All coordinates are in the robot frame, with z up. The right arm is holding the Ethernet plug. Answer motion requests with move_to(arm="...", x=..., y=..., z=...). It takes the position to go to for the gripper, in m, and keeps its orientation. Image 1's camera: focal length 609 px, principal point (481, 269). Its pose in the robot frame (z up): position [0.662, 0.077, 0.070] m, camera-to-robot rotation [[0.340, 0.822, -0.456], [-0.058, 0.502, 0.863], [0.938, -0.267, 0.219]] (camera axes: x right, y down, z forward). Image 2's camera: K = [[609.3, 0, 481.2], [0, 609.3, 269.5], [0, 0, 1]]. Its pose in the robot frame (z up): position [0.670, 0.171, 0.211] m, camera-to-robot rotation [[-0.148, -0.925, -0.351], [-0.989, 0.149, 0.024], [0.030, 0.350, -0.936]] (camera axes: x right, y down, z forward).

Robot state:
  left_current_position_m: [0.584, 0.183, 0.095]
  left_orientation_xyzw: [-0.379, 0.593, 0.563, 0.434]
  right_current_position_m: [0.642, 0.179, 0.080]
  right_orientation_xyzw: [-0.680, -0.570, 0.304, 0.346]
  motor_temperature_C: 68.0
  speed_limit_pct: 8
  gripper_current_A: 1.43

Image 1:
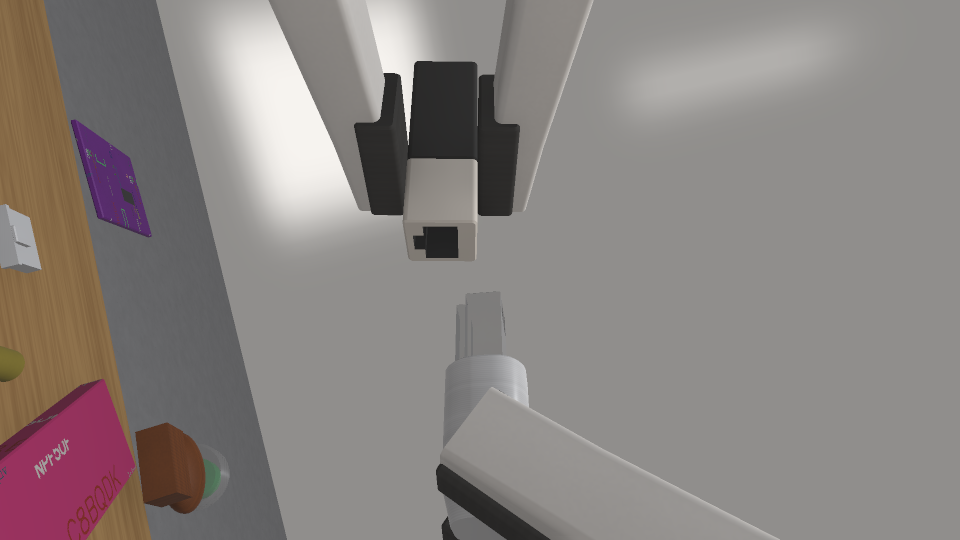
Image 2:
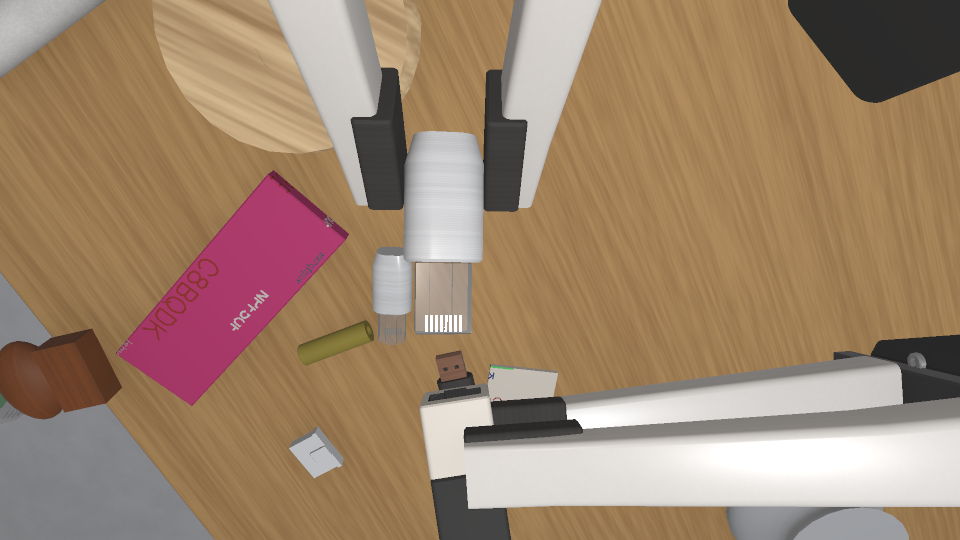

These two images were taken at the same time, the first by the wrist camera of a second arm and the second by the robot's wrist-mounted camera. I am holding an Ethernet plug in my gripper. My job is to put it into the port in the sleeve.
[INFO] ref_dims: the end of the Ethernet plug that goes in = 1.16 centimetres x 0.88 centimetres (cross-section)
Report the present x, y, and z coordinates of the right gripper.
[0.642, 0.179, 0.080]
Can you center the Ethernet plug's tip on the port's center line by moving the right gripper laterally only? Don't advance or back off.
move_to(arm="right", x=0.639, y=0.179, z=0.071)
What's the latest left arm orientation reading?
[-0.379, 0.593, 0.563, 0.434]
